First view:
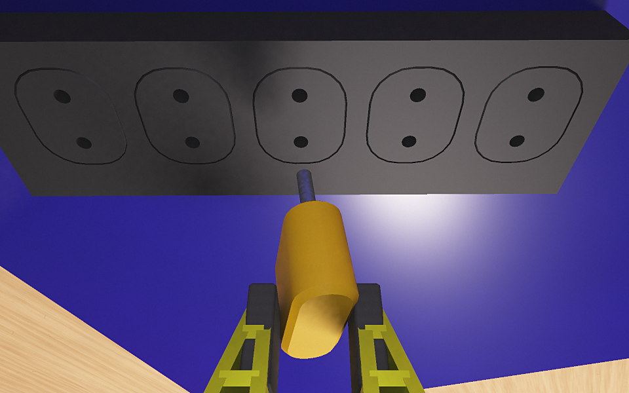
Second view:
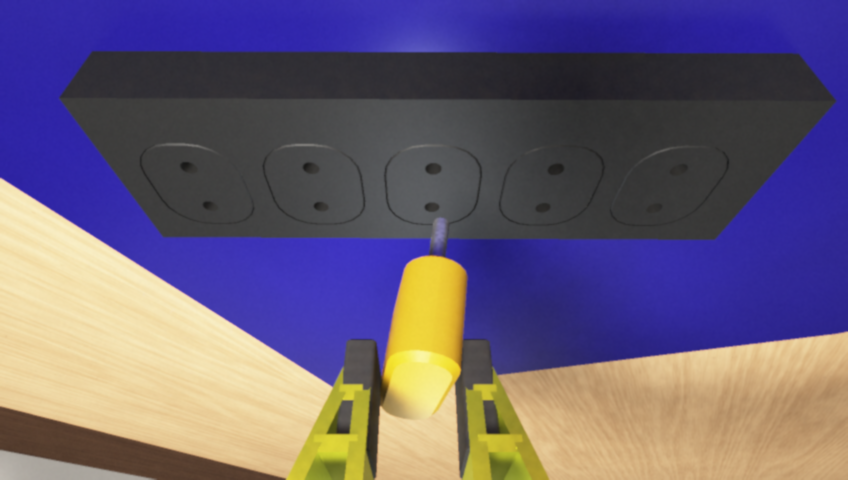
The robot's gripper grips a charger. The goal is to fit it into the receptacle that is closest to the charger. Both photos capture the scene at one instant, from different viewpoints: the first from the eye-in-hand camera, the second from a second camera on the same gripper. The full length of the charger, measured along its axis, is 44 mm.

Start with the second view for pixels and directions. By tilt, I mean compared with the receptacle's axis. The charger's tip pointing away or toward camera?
away

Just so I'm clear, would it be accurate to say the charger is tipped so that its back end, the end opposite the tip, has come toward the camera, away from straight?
Yes

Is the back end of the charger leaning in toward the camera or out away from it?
toward

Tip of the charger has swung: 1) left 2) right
2

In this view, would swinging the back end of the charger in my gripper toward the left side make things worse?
Yes

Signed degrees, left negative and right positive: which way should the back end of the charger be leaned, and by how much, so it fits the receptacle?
+7°

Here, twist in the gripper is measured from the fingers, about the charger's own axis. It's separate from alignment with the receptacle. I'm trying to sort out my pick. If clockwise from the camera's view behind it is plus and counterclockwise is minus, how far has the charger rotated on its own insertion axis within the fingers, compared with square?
10°

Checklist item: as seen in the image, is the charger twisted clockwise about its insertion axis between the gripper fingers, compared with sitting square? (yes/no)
Yes

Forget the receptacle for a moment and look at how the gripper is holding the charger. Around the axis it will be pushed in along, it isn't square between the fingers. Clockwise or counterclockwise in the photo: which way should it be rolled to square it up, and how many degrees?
counterclockwise, 10 degrees

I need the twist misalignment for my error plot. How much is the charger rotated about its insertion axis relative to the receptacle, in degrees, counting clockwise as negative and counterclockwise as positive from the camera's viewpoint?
-9°

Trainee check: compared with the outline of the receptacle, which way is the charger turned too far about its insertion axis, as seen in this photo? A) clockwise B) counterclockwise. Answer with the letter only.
A

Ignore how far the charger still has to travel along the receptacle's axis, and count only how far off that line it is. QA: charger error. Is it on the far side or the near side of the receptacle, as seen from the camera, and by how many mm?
Near side, 8.5 mm

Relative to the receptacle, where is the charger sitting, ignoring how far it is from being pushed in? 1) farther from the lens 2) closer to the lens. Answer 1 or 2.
2

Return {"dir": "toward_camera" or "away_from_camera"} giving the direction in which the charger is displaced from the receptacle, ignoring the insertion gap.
{"dir": "toward_camera"}
